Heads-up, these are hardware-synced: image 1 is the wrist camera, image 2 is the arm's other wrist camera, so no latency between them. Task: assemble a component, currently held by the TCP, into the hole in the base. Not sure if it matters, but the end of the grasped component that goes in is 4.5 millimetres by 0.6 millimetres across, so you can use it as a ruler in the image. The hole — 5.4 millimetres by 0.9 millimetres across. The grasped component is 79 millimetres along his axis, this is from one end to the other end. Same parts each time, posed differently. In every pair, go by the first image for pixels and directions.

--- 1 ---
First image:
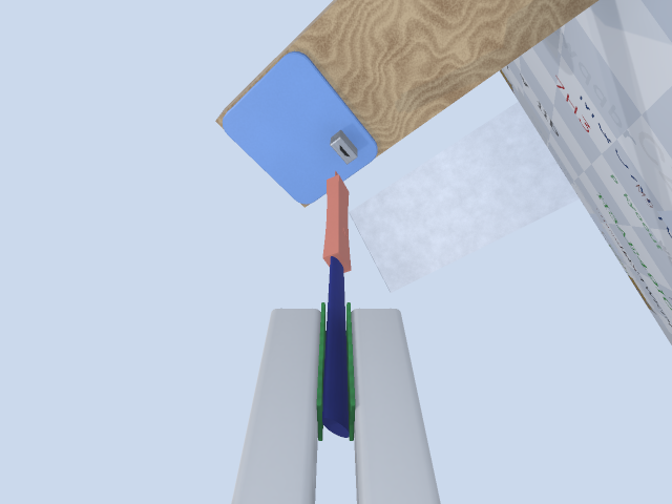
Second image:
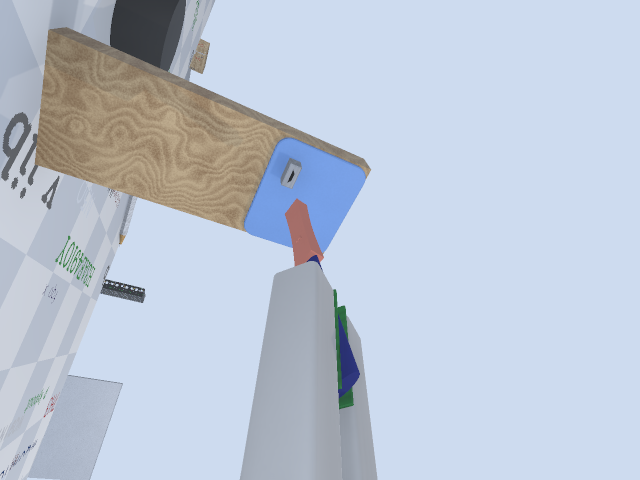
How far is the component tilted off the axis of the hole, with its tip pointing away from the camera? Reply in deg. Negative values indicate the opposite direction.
-3
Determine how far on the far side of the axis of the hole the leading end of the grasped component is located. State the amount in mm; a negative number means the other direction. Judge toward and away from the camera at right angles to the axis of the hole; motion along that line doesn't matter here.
-1
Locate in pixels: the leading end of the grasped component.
(337, 175)
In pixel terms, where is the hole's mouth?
(343, 151)

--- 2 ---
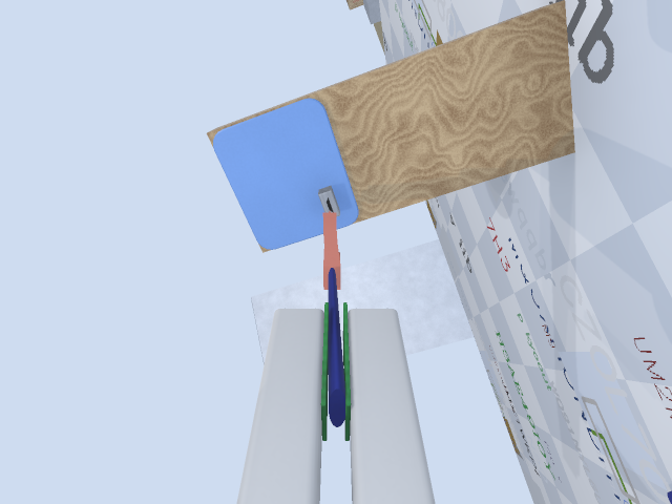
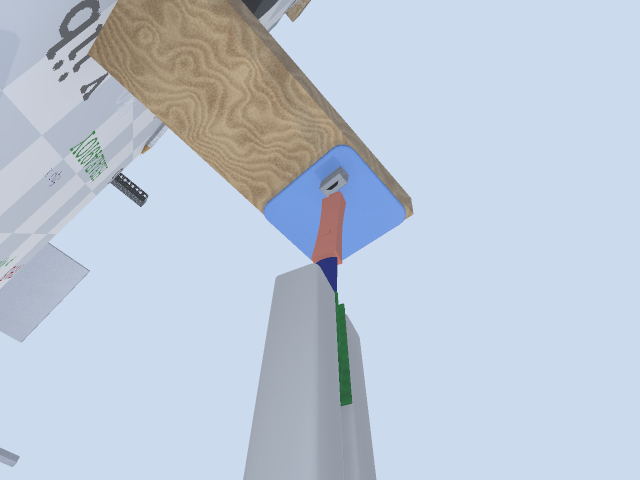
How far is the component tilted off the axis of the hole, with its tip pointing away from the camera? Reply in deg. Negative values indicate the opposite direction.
-3
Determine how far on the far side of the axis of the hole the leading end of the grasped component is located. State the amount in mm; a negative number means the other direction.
+1
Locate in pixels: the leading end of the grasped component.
(329, 215)
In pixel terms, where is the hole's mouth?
(329, 205)

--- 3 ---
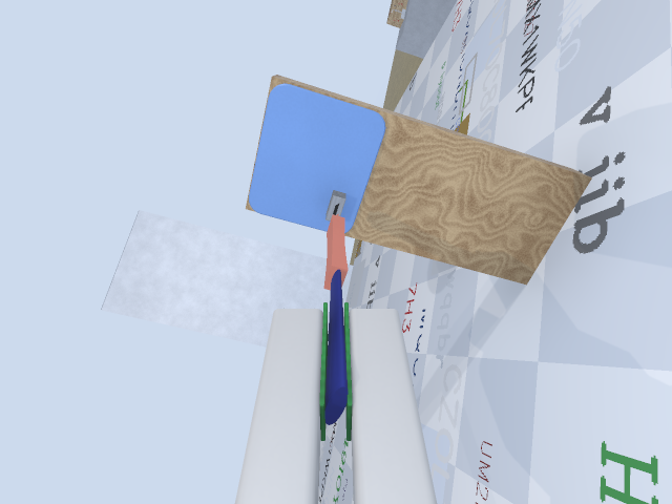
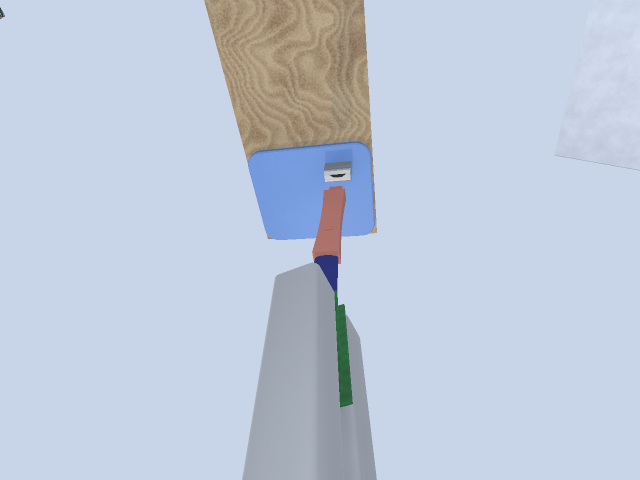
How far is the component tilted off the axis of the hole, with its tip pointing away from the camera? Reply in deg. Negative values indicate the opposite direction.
0
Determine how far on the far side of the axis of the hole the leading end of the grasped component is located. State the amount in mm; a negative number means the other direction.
0
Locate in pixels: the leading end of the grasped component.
(335, 219)
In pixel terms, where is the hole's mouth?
(335, 210)
